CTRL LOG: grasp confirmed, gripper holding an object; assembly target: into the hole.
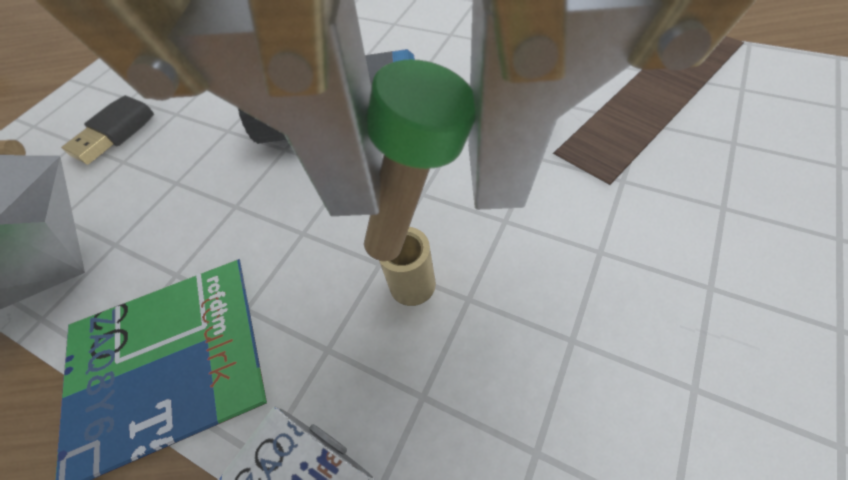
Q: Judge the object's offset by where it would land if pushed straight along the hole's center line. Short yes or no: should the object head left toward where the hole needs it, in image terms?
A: No

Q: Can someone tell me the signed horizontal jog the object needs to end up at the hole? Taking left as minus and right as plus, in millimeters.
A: +4.2 mm

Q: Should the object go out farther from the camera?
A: Yes

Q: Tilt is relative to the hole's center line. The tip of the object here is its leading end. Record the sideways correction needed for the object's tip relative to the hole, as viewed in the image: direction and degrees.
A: Right, 19°

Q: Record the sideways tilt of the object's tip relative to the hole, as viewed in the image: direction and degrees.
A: Left, 19°
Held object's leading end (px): (382, 244)
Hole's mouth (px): (403, 248)
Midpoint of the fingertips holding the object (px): (425, 177)
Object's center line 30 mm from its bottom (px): (413, 140)
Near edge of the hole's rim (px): (407, 262)
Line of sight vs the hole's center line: 33°
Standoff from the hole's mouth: 12.7 mm
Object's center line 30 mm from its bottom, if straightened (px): (348, 141)
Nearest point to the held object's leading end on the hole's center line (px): (395, 217)
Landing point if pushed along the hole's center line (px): (392, 273)
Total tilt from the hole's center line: 19°
